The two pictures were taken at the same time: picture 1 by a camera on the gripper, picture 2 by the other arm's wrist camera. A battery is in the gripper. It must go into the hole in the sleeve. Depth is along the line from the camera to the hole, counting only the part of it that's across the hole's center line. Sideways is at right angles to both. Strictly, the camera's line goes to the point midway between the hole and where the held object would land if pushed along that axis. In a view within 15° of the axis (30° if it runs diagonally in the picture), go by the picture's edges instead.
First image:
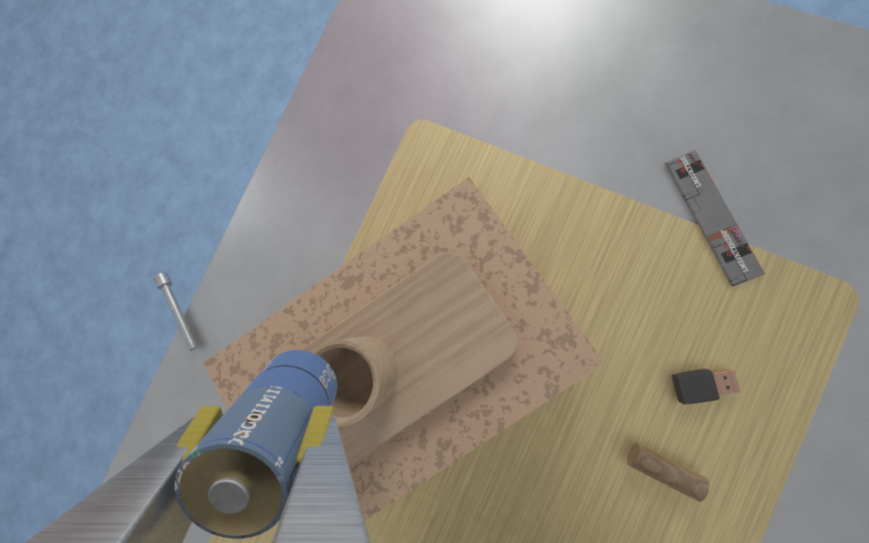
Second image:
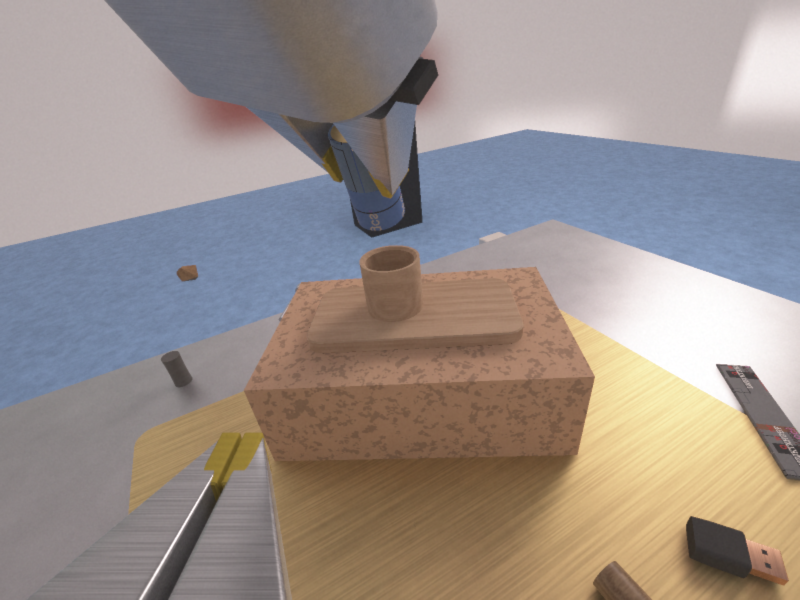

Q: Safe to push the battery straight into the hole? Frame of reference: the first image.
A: No. Tilt the battery's rear end 21° toward the top of the picture, pivoting on its tip. Move the battery 4.7 mm toward the bottom of the picture and 3.2 mm to the near side. Then guide it straight in.
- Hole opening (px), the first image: (338, 382)
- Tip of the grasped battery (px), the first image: (300, 384)
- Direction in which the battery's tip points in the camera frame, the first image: [0.00, -0.22, 0.98]
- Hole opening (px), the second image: (389, 258)
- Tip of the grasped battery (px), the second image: (381, 214)
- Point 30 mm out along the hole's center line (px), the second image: (382, 206)
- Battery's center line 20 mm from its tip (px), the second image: (372, 183)
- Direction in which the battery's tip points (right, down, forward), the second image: [0.18, 0.59, 0.79]
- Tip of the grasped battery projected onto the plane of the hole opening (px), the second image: (386, 254)
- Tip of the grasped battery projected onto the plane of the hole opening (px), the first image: (327, 374)
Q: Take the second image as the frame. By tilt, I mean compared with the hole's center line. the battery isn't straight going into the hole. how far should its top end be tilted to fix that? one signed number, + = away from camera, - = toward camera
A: +20°
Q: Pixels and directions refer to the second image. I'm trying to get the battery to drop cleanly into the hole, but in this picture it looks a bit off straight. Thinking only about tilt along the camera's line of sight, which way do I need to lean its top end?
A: Away from the camera
